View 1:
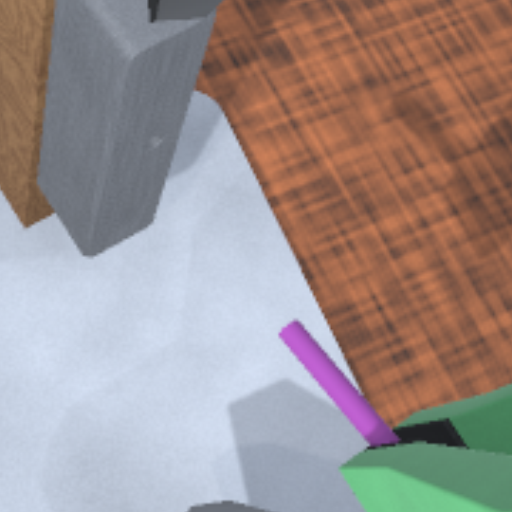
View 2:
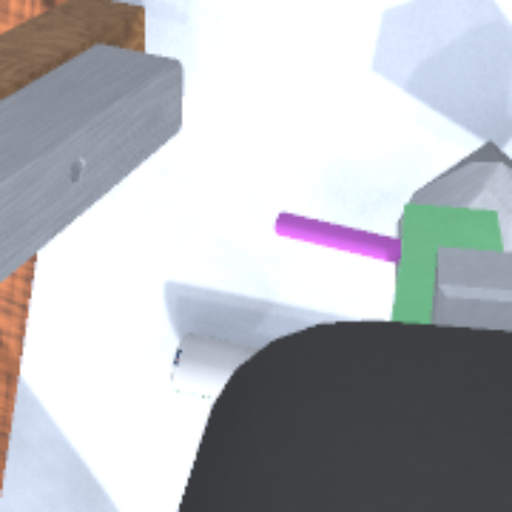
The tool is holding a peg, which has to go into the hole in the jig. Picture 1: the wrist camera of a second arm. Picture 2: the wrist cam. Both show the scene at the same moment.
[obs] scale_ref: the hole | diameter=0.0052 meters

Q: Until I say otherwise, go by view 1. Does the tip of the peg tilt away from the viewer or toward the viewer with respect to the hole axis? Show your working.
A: If it were straight, the peg would be seen about 81° from end-on
It's seen about 76° from end-on
Its rear end leans 81 - 76 = 5° toward the viewer, so its tip points away from the viewer
Answer: Away
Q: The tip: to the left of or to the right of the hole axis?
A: Right
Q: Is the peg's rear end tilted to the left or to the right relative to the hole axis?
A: Right
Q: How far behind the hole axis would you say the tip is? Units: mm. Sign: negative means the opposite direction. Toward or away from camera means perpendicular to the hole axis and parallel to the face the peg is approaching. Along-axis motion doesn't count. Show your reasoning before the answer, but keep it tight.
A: View 1: tip at (288, 327), hole at (153, 143)
View 2: tip at (280, 223), hole at (77, 170)
Let g be the gap along the axis, d the offset away from view 1's camera, and s the offset to the right in view 1
s ≈ 1.0 mm
In view 1 it looks 42.5 mm out along the axis: 0.95 g + 0.31 d = 42.5
In view 2 it looks 1.4 mm across the axis (down is positive): -0.76 d - 0.65 s = 1.4
Solving: g = 45.6 mm, d = -2.7 mm
Answer: -2.7
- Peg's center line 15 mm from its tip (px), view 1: (342, 391)
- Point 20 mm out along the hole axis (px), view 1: (209, 223)
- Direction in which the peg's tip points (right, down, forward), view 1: [-0.54, -0.66, 0.51]
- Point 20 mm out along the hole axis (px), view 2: (166, 190)
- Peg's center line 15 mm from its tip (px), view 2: (350, 239)
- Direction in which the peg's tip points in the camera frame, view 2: [-0.92, -0.21, 0.32]
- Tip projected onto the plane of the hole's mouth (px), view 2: (70, 175)
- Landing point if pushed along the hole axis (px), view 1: (155, 137)
